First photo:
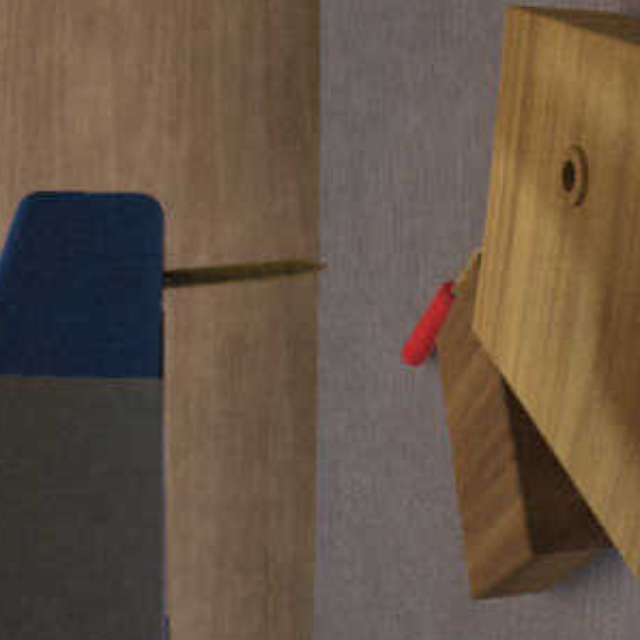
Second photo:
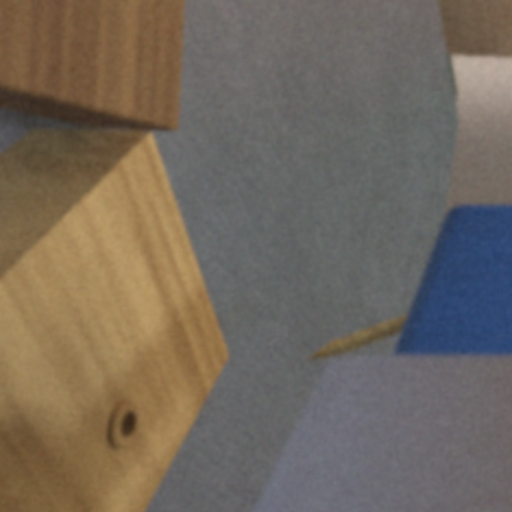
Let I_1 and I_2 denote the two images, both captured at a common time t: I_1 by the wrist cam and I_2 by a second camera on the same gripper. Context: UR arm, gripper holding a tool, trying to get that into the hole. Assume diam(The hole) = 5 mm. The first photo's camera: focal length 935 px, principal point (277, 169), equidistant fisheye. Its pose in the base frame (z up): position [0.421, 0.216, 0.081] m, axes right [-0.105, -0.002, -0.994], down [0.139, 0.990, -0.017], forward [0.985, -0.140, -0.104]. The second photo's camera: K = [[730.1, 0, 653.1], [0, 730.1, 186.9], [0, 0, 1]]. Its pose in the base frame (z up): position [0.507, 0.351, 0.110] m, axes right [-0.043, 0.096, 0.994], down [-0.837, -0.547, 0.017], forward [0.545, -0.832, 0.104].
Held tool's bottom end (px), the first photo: (326, 265)
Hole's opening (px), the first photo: (568, 176)
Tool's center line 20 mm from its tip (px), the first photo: (200, 276)
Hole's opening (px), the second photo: (128, 424)
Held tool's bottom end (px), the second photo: (309, 358)
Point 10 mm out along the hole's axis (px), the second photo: (183, 423)
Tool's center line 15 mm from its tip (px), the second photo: (387, 329)
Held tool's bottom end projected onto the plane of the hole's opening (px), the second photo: (109, 359)
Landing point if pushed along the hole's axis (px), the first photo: (550, 264)

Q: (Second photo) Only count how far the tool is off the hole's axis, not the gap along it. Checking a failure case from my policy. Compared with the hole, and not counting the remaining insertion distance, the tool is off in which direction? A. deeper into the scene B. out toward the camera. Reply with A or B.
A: B

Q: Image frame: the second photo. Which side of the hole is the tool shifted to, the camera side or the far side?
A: The camera side, 9.6 mm.

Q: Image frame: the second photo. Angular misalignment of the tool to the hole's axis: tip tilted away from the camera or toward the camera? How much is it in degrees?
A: Toward, 2 degrees
